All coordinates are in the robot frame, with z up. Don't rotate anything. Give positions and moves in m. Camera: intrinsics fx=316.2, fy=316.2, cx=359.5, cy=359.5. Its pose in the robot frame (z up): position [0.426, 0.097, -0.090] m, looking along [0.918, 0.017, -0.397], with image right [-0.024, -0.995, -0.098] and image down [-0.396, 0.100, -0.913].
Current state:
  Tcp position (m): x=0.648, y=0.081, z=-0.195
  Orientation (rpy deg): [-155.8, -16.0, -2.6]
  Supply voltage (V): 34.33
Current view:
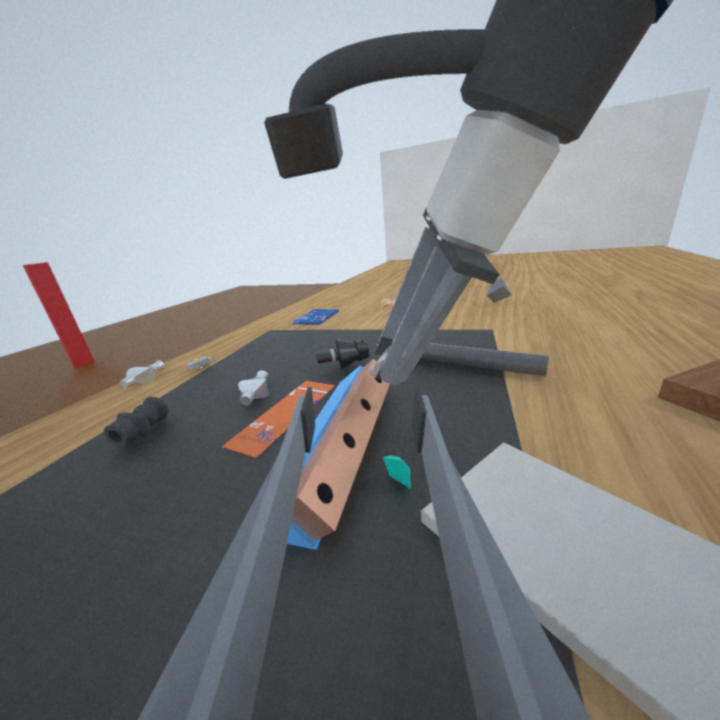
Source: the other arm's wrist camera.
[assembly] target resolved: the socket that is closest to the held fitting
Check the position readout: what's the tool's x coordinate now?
0.648 m
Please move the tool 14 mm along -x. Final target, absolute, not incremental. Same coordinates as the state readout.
x=0.634, y=0.081, z=-0.195
